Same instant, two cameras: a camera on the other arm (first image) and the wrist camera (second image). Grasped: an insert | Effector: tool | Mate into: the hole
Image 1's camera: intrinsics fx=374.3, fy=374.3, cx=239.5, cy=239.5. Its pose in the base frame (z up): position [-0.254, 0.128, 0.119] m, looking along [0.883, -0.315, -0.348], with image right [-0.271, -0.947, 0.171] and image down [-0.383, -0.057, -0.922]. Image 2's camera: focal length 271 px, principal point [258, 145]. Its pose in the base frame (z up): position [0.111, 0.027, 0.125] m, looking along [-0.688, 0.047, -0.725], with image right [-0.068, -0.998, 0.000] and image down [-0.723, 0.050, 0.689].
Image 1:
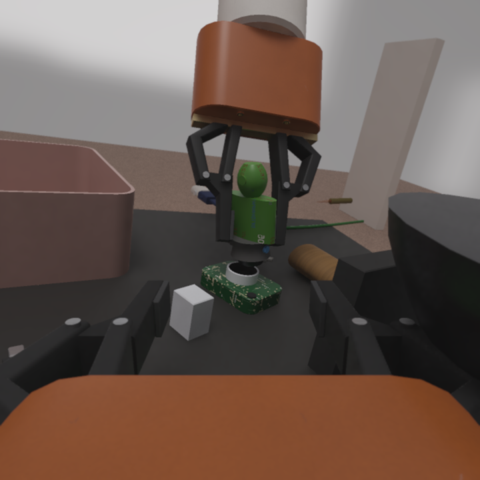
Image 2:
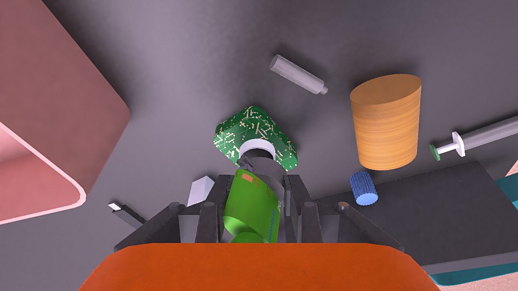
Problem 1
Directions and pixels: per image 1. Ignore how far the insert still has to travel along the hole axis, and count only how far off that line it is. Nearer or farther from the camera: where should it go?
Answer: nearer
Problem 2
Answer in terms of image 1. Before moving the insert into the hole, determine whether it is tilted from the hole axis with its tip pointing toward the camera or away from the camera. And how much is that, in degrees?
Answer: away, 1°
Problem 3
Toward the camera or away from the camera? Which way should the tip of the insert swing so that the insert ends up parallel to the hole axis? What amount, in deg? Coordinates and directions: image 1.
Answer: toward, 1°
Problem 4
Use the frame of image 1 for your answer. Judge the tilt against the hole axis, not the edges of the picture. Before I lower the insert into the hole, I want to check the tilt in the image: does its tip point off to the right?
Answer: Yes
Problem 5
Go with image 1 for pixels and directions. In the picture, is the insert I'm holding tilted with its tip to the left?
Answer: No
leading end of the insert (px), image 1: [250, 261]
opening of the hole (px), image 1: [243, 268]
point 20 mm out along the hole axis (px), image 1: [247, 244]
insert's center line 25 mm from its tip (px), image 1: [251, 229]
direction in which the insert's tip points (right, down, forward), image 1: [-0.01, 0.93, 0.36]
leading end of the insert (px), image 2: [264, 166]
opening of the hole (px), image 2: [257, 160]
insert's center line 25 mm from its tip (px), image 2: [258, 198]
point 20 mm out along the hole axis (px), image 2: [257, 184]
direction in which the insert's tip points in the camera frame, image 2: [0.16, -0.66, 0.73]
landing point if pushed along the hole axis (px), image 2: [264, 159]
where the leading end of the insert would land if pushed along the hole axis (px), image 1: [249, 269]
